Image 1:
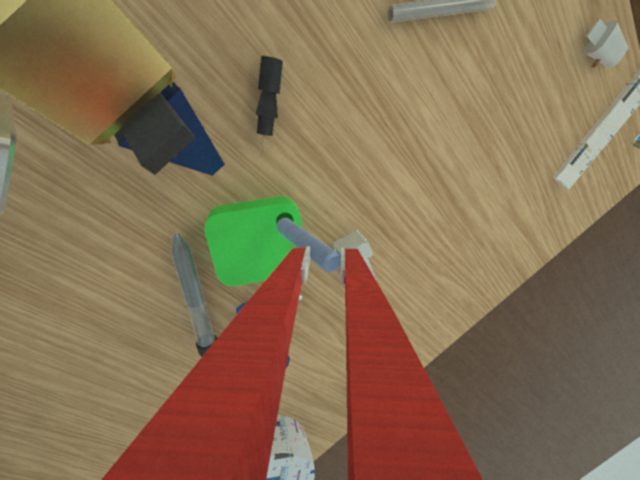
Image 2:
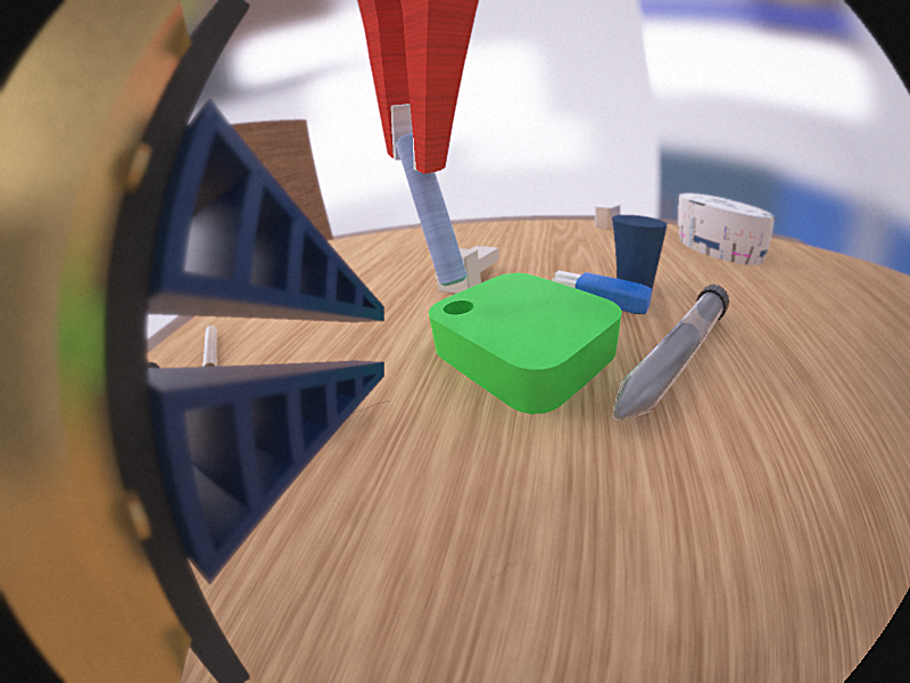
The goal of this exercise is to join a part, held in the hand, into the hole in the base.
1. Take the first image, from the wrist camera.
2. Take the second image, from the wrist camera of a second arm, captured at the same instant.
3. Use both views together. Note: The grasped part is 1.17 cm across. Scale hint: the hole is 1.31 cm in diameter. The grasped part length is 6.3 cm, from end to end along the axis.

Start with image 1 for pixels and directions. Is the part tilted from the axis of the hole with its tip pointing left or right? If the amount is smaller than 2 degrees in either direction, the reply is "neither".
left
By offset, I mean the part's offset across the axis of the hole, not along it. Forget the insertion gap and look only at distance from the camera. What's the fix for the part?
Move it away from the camera.
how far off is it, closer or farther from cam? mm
closer, 2.2 mm
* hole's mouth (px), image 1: (284, 220)
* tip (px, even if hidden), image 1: (283, 225)
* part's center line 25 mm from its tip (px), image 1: (300, 238)
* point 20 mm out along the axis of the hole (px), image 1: (288, 231)
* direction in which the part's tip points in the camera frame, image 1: [-0.52, -0.36, 0.78]
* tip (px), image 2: (454, 282)
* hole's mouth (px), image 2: (458, 307)
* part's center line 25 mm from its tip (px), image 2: (435, 222)
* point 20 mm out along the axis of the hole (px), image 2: (451, 262)
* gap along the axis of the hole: 12.6 mm
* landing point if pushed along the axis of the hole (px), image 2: (458, 310)
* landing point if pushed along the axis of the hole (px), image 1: (281, 219)
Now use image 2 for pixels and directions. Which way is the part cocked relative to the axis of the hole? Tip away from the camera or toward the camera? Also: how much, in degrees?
16 degrees toward
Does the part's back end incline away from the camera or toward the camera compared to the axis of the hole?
away
